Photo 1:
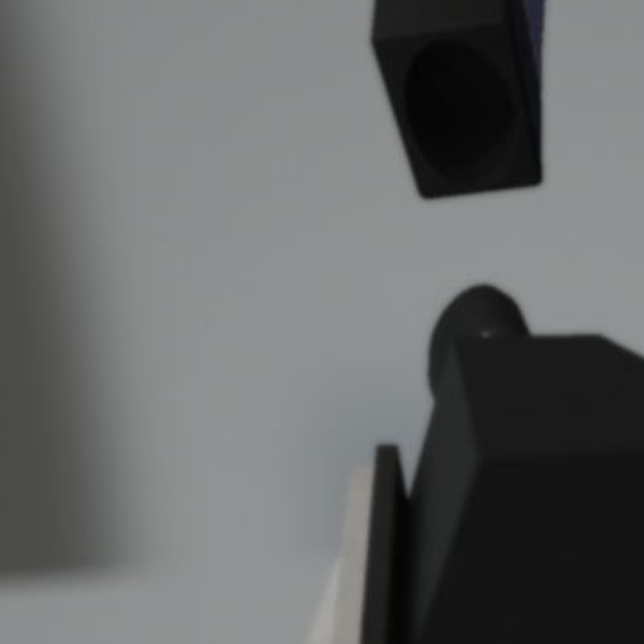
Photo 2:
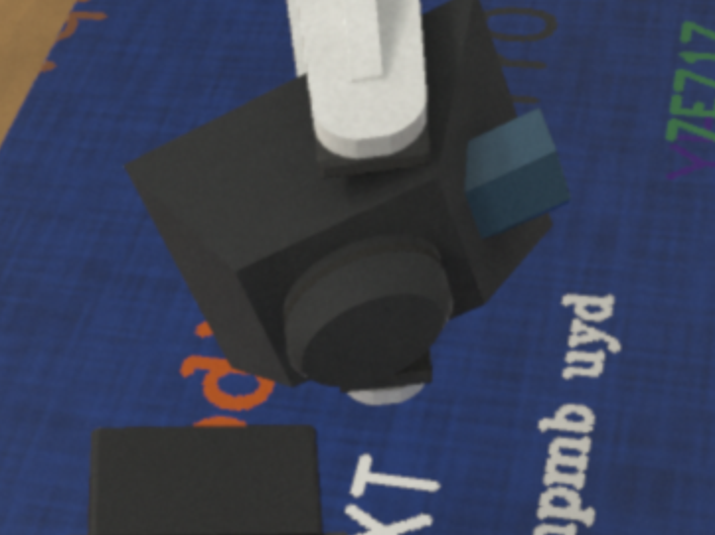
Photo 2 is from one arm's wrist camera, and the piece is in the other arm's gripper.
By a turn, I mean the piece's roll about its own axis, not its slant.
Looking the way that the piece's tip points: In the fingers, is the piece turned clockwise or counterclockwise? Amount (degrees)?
Clockwise, 17°
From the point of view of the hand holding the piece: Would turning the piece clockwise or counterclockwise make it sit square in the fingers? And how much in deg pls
Counterclockwise, 17°
